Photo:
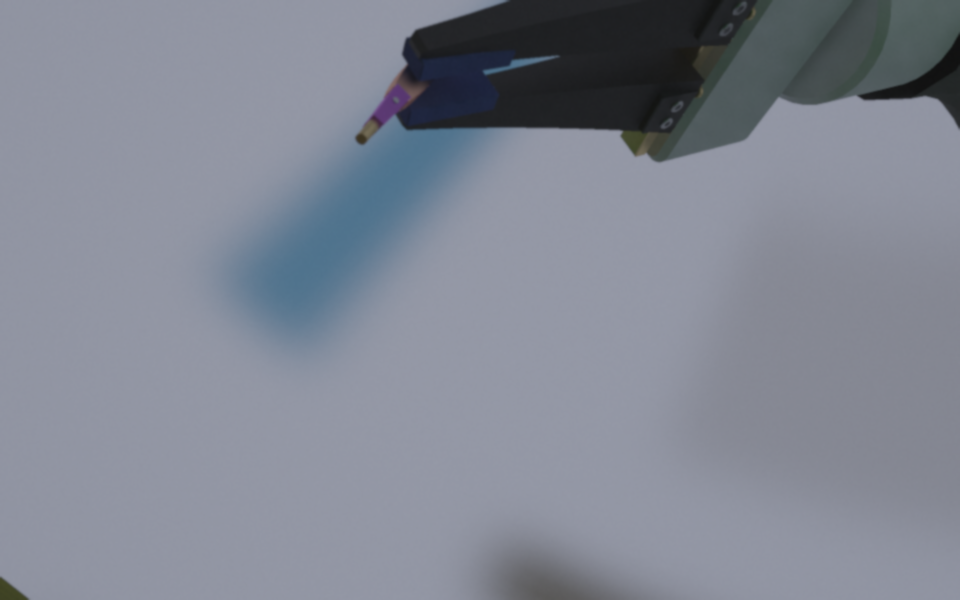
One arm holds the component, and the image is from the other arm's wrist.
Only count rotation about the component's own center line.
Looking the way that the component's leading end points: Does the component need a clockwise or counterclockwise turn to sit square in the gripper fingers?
Clockwise
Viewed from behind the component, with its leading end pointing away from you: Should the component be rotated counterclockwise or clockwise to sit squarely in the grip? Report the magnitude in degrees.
Clockwise, 21 degrees
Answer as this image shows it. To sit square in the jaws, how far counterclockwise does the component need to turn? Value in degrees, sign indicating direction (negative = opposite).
21
